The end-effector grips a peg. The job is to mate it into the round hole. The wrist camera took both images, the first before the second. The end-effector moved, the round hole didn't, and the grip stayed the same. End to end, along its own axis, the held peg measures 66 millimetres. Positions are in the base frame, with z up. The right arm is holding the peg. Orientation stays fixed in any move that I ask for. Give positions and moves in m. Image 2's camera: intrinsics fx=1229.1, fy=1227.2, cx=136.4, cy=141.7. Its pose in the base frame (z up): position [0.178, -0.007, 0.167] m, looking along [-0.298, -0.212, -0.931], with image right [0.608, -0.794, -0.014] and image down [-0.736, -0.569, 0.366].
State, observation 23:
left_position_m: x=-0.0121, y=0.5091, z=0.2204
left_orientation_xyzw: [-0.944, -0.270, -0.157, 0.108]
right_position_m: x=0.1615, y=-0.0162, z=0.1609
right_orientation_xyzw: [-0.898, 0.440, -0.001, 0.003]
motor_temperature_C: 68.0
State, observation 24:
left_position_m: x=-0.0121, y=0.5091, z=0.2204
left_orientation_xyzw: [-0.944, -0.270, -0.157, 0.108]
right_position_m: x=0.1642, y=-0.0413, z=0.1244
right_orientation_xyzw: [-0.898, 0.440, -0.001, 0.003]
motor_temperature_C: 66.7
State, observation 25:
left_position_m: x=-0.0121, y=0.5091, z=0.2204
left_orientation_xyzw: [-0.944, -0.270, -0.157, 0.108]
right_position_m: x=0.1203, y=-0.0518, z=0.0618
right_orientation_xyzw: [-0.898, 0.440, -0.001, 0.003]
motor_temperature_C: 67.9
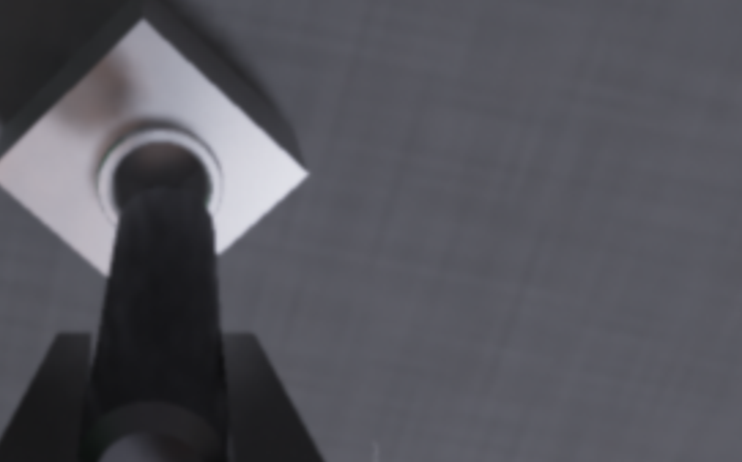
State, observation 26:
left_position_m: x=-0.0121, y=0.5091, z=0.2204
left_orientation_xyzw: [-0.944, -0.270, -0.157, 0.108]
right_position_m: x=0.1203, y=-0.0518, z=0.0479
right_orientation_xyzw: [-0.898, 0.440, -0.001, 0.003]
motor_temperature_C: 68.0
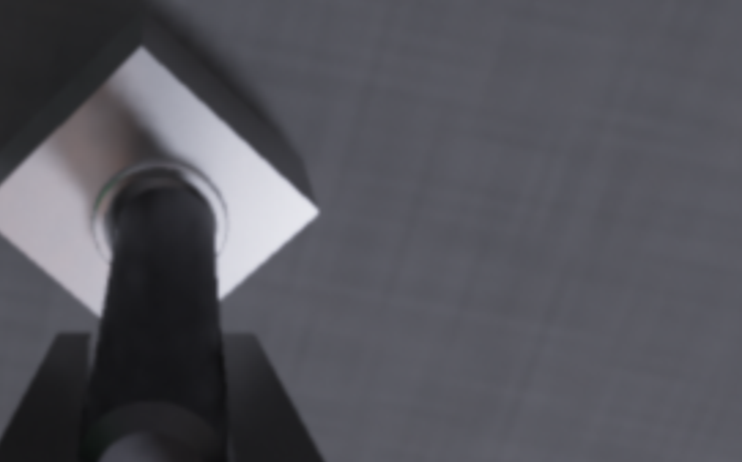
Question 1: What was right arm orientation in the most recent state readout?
[-0.898, 0.440, -0.001, 0.003]
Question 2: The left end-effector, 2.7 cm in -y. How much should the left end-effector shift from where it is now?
x=0.0000, y=-0.0270, z=0.0000
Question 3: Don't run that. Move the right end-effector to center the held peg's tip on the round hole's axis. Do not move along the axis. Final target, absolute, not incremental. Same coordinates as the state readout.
x=0.1198, y=-0.0512, z=0.0479
